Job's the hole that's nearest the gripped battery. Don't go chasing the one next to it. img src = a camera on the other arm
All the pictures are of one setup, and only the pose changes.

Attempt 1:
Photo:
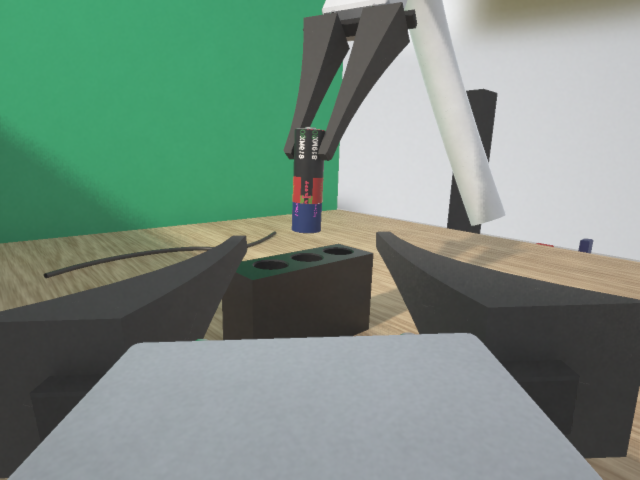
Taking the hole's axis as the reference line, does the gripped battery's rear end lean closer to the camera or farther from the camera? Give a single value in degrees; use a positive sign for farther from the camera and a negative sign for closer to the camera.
-1
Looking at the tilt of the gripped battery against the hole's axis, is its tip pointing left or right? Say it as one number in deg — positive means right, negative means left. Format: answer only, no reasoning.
-1

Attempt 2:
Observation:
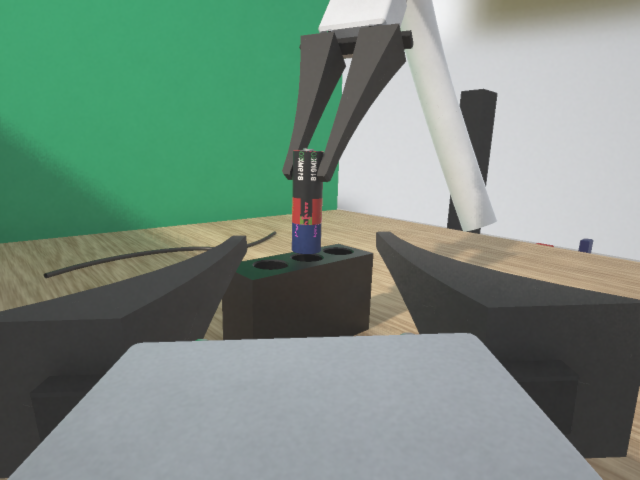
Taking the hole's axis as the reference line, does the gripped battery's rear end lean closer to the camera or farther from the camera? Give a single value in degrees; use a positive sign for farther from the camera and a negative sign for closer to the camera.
0
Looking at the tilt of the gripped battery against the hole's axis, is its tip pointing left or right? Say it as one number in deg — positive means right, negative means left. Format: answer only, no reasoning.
0

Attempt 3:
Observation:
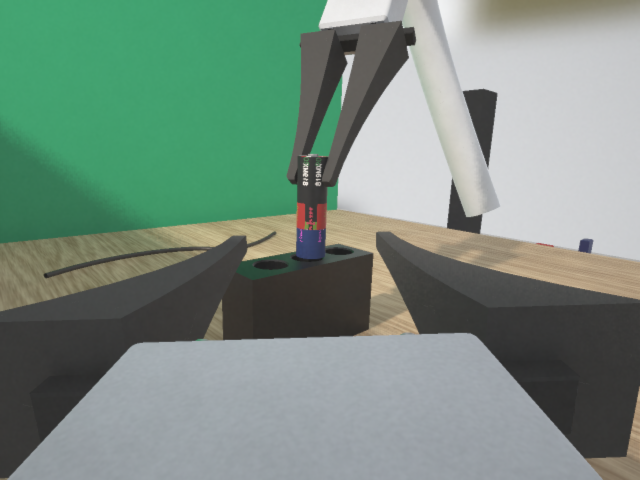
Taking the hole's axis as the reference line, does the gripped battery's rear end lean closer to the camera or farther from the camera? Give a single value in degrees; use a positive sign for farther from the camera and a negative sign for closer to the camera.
0
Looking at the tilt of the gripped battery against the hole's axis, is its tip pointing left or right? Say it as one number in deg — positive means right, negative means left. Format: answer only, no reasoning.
0

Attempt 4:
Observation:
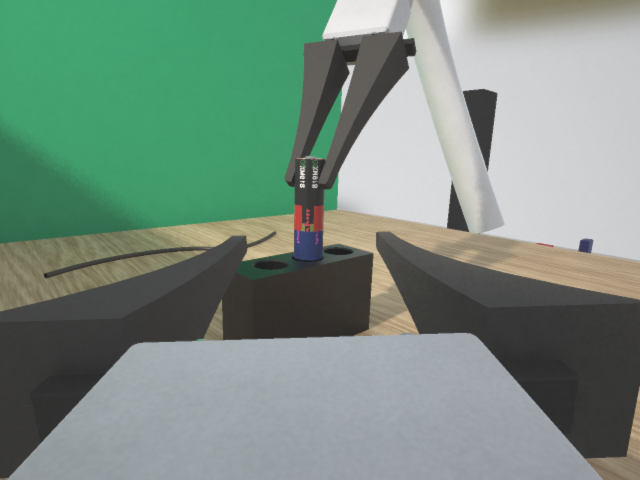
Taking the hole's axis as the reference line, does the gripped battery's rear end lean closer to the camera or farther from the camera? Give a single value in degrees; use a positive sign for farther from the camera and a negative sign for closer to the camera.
0
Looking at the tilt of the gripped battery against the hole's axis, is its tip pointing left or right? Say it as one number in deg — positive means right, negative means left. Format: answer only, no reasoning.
0

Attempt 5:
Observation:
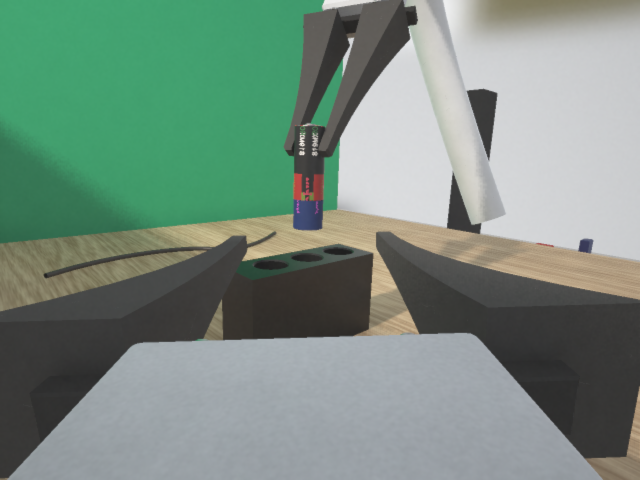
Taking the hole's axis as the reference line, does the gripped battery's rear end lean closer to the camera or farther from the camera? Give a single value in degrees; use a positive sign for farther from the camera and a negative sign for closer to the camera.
0
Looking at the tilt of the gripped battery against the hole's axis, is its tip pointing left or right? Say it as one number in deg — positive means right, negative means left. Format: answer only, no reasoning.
0
